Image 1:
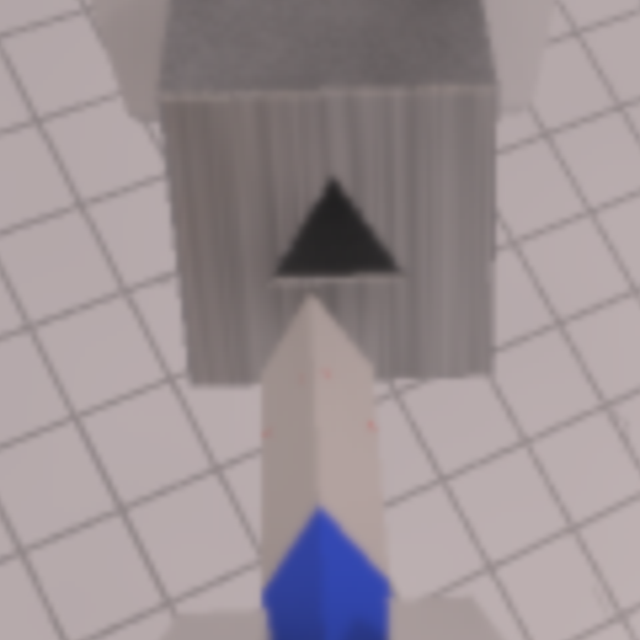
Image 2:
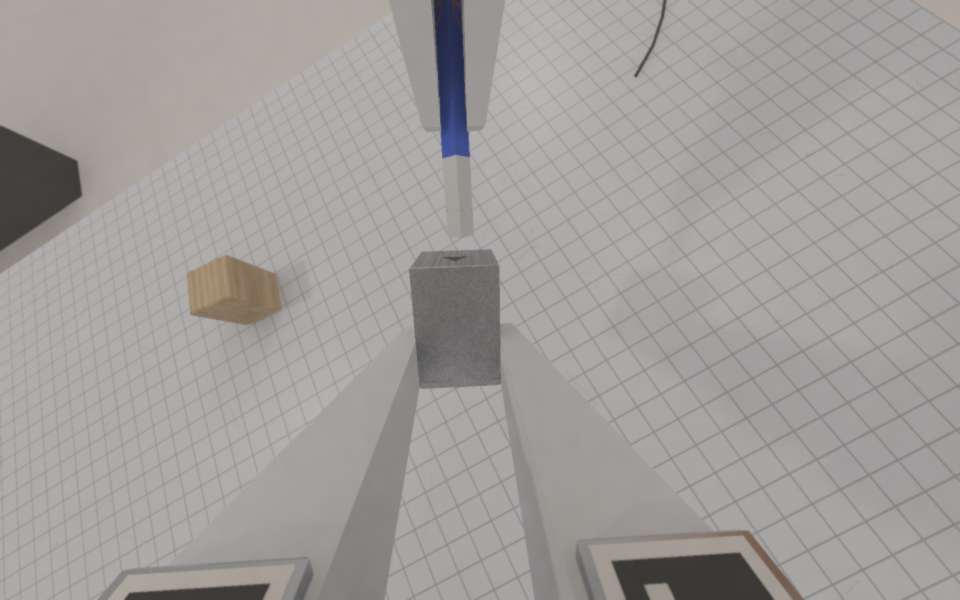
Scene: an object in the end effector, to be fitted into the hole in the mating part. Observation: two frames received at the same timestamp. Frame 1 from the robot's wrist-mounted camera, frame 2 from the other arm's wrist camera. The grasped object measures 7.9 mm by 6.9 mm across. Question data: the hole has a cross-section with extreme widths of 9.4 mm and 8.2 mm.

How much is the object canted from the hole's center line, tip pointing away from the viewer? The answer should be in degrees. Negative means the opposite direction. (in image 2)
-1

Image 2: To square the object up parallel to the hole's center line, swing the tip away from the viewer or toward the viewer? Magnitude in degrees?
1° away

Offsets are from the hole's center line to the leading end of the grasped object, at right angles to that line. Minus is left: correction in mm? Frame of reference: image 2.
-1.9 mm

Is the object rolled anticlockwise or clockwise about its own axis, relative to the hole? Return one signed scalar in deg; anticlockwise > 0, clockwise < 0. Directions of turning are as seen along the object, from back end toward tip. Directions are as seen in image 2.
1

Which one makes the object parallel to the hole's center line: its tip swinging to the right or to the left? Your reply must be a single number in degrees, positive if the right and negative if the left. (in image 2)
-1

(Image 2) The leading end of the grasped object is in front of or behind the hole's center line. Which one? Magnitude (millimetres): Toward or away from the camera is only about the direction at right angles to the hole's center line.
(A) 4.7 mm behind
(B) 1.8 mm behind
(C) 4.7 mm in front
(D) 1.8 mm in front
A

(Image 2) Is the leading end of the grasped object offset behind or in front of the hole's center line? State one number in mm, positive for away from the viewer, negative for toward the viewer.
4.7

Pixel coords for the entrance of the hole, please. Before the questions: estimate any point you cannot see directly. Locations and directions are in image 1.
(335, 247)

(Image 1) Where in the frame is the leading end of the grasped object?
(314, 344)

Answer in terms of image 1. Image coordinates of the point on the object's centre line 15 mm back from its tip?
(320, 485)

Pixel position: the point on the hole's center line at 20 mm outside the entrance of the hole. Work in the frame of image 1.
(340, 419)

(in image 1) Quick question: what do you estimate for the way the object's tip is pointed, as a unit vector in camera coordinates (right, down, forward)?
[-0.09, -0.64, 0.76]

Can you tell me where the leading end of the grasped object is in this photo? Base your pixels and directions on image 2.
(460, 236)

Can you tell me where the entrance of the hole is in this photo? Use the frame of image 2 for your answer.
(455, 257)

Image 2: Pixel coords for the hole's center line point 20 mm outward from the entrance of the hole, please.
(451, 183)

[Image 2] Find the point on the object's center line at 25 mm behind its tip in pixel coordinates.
(455, 145)

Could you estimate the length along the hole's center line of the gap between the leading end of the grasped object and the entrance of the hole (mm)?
5.2

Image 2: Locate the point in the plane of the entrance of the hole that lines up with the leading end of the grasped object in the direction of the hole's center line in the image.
(461, 254)

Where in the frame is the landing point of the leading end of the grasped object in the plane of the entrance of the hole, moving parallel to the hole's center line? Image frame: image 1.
(314, 303)

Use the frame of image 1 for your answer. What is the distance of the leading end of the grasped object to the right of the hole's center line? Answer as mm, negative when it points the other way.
-1.6

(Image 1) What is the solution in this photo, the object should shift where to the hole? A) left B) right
B
